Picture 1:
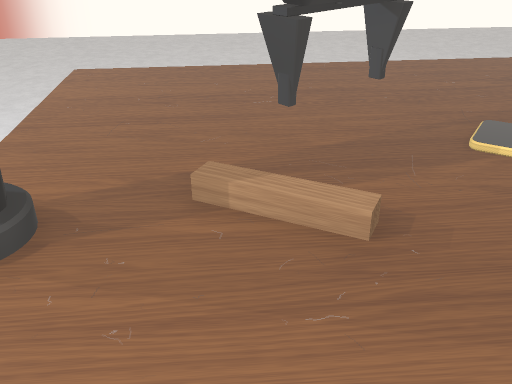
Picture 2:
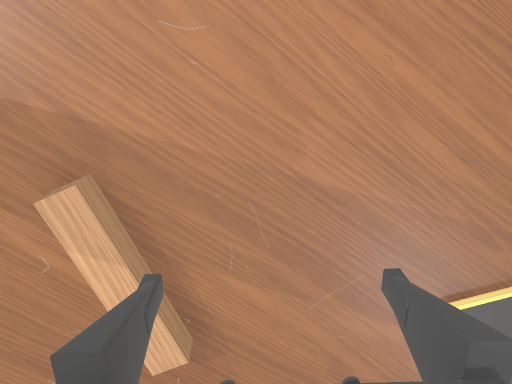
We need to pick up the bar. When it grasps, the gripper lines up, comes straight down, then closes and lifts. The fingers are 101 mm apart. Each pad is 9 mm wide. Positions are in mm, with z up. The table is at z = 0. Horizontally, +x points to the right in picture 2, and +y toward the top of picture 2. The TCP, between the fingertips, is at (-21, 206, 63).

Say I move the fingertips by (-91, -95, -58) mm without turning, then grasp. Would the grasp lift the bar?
Yes

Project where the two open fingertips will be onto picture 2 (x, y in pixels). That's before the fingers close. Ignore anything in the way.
(61, 355) and (207, 351)

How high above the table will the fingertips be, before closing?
5 mm

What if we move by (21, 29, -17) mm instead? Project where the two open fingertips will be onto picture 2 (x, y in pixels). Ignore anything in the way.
(209, 211) and (419, 207)
